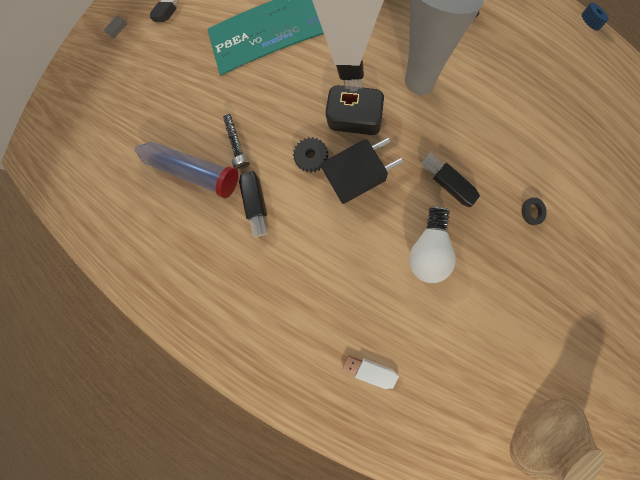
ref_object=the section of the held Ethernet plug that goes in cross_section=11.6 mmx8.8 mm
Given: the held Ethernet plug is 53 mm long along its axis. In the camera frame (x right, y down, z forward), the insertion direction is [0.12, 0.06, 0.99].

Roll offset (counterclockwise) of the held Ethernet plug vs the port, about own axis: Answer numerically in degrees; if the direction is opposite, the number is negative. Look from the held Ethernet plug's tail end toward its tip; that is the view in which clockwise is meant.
6
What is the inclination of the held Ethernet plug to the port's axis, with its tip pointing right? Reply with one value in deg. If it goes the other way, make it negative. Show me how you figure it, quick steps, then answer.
Tip at [353, 84]
20 mm back along its center line: [350, 68]
If it were straight, that would be at [353, 68]
The difference has a component of 2.3 px left
At about 1.59 px/mm, that's 2.3 / 1.59 = 1.4 mm
Its tail end leans asin(1.4 / 20) = 4° that way, so its tip points right
Answer: 4
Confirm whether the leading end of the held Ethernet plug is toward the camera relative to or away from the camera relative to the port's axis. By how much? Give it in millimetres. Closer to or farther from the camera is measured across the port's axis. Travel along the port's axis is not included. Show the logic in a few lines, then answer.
Tip at [353, 84], port at [349, 97]
Gap along the axis ≈ 30.2 mm
Pushed straight in, it lands at [354, 104]
Its miss has a component of 7.2 px toward the camera
Scale that way ≈ 1.09 px/mm
Offset = 7.2 / 1.09 = 6.6 mm
Answer: Toward, 6.6 mm
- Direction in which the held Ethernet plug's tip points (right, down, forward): [0.20, 0.08, 0.98]
